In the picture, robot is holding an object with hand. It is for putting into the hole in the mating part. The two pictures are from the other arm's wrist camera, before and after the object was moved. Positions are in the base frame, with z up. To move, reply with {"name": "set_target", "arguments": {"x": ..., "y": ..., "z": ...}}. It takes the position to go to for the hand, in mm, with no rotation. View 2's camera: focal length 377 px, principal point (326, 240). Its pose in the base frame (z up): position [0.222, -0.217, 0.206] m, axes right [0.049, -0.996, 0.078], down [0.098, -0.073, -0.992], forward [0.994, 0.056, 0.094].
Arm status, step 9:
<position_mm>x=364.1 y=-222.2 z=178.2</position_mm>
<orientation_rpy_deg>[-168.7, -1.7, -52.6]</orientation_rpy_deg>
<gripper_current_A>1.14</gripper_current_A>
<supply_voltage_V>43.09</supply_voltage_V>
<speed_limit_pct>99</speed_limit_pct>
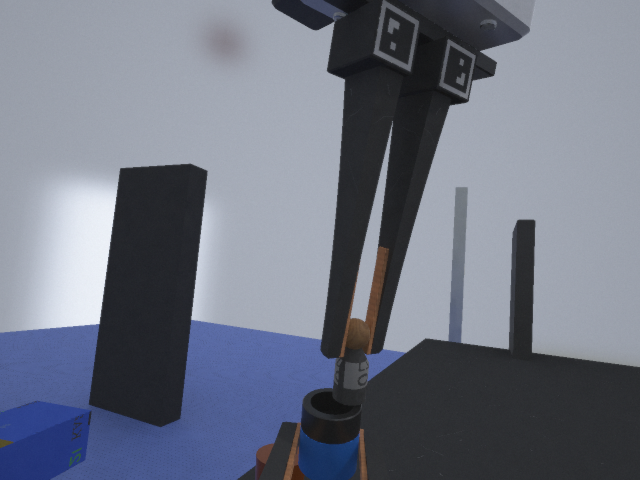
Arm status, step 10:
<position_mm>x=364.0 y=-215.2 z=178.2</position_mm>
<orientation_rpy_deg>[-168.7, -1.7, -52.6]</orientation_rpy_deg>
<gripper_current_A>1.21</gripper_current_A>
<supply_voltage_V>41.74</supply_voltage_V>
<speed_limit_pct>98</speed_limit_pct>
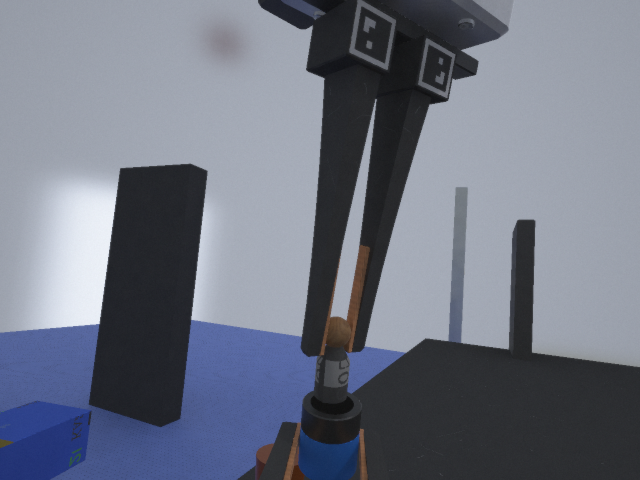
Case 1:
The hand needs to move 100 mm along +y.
{"name": "set_target", "arguments": {"x": 364.0, "y": -115.2, "z": 178.2}}

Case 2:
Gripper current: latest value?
1.21 A
